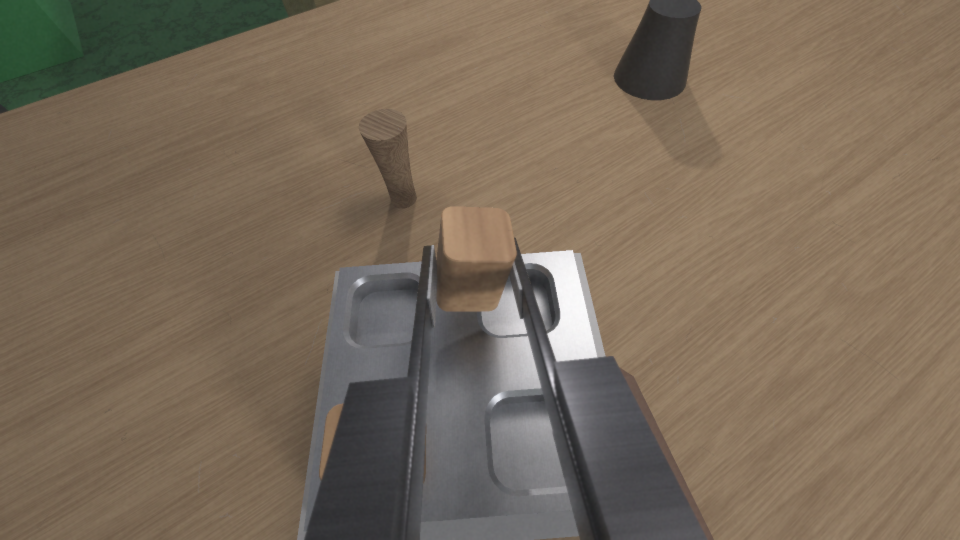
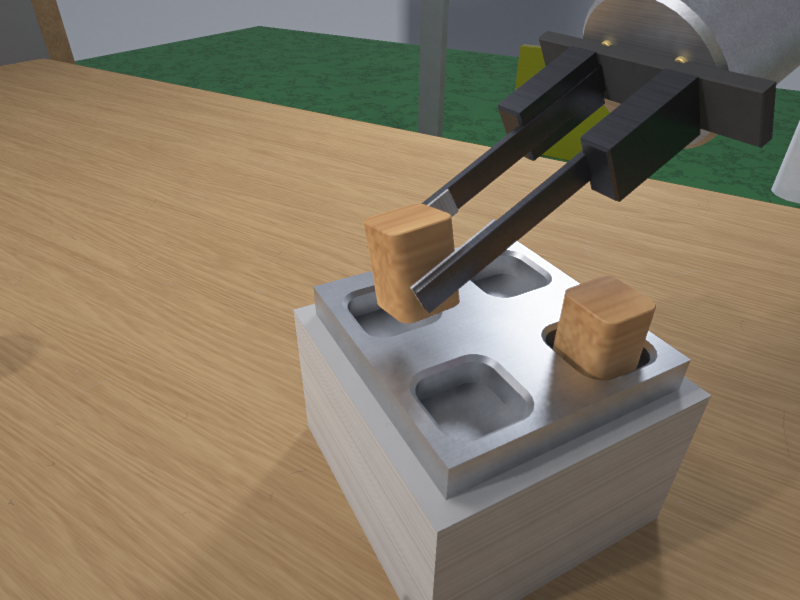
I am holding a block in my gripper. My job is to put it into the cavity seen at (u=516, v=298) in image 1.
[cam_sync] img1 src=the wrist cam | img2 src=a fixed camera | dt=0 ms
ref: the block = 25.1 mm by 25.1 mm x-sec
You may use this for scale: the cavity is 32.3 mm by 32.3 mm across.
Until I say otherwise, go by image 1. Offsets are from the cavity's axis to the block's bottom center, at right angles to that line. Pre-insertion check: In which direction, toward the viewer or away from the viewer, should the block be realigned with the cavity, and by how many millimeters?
Away from the viewer, 1.5 mm
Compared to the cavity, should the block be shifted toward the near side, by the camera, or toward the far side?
Toward the far side, 1.5 mm.
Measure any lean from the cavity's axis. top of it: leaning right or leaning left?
right
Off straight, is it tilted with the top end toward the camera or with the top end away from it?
Top away
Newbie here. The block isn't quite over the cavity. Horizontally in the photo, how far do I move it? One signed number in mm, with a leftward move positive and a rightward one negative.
-21.5 mm
